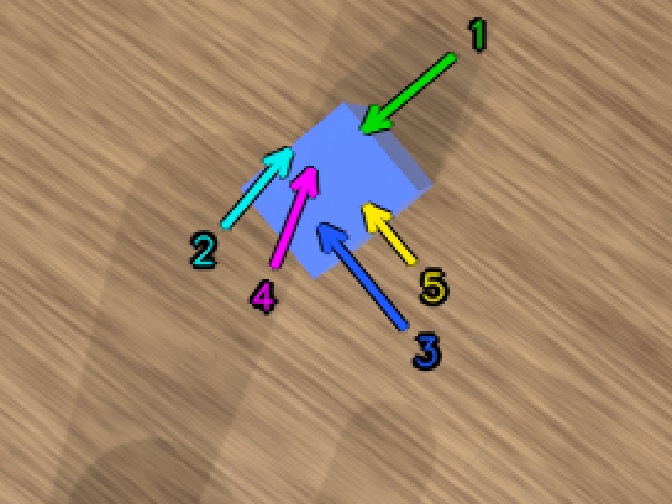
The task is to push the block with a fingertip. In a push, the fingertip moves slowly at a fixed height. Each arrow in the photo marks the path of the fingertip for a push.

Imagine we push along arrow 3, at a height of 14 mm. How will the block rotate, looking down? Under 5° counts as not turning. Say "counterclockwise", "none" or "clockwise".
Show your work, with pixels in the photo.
The push goes from (403, 326) to (322, 228).
In the photo, it goes mostly up.
The center of mass is at (343, 186). Projected to the push's height, it's at (351, 184).
The push's line passes left of the center of mass.
Pushing up, left of the center of mass, turns it clockwise.
Answer: clockwise
